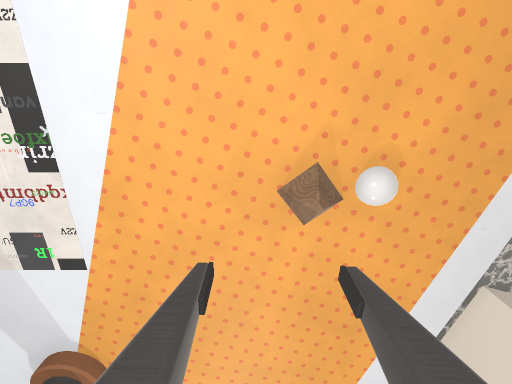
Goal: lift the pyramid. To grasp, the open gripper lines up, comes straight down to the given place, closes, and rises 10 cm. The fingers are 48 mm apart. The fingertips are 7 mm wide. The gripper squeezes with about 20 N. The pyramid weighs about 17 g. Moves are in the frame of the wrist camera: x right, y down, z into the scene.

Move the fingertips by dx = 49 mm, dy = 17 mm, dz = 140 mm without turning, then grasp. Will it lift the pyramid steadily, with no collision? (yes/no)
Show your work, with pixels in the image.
Open fingertips: (290, 241) and (341, 242)
Their height above the table: 20 mm
Way in: clear.
Between the pads: nothing. They close 21 mm to the side of it.
Answer: no

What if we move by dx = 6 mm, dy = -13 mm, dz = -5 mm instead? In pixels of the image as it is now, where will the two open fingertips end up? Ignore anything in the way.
(228, 238) and (359, 242)

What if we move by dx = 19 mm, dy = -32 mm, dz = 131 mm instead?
(259, 188) and (311, 190)

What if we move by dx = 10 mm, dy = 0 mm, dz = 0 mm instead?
(239, 269) and (363, 272)

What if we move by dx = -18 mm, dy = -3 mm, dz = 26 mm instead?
(185, 246) and (283, 249)
